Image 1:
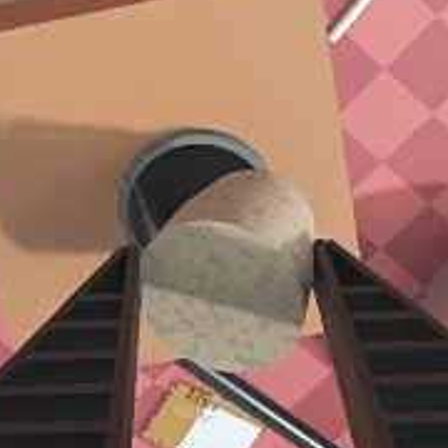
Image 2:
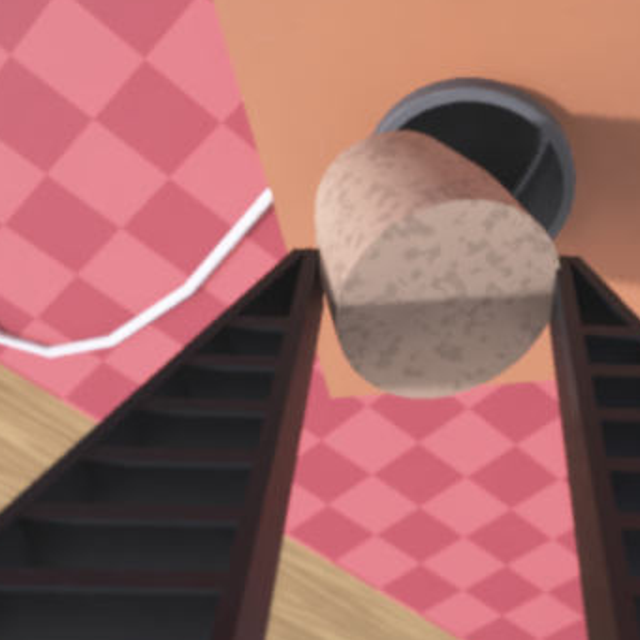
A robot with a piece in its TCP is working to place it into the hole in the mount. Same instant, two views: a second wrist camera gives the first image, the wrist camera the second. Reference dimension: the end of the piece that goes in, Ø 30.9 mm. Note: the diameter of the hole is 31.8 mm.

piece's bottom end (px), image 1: (257, 222)
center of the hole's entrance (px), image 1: (198, 209)
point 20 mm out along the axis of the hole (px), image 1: (202, 253)
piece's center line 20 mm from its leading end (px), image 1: (232, 270)
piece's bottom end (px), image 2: (391, 203)
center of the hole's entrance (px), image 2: (468, 190)
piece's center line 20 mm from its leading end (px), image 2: (429, 267)
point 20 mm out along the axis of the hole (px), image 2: (467, 257)
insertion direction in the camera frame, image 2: [0.01, -0.65, 0.76]
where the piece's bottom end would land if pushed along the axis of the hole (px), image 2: (394, 184)
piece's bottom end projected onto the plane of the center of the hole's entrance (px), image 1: (253, 209)

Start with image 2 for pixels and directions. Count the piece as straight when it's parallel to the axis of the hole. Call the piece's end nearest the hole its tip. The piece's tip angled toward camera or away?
away

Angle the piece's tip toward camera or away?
toward

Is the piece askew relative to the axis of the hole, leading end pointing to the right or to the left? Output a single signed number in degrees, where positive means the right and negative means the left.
-20
